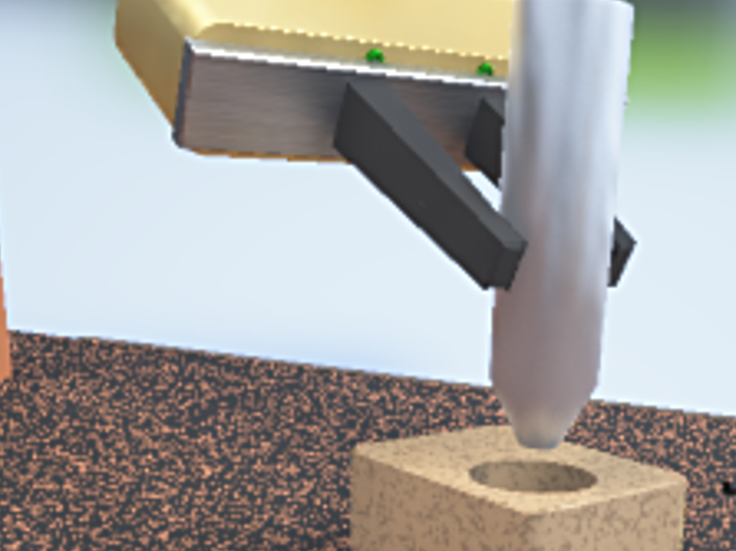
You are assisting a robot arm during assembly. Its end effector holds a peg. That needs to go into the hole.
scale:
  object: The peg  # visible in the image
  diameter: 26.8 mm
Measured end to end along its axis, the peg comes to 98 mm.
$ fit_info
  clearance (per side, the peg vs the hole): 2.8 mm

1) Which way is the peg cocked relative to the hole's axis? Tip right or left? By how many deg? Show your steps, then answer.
Tip at (538, 446)
50 mm back along its center line: (554, 233)
If it were straight, that would be at (550, 233)
The difference has a component of 4.4 px right
At about 4.32 px/mm, that's 4.4 / 4.32 = 1.0 mm
Its back end leans asin(1.0 / 50) = 1° that way, so its tip points left
=> left, 1°
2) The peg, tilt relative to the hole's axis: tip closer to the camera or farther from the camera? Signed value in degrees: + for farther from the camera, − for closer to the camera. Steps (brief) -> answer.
If it were straight, the peg would be seen about 77° from end-on
It's seen about 79° from end-on
Its back end leans 79 - 77 = 2° farther from the camera, so its tip points closer to the camera
=> -2
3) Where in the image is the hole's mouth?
(532, 475)
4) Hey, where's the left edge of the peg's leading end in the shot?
(519, 444)
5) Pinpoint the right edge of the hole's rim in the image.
(597, 479)
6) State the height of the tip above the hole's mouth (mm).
7.9 mm
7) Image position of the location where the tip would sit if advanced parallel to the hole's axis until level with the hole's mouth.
(536, 477)
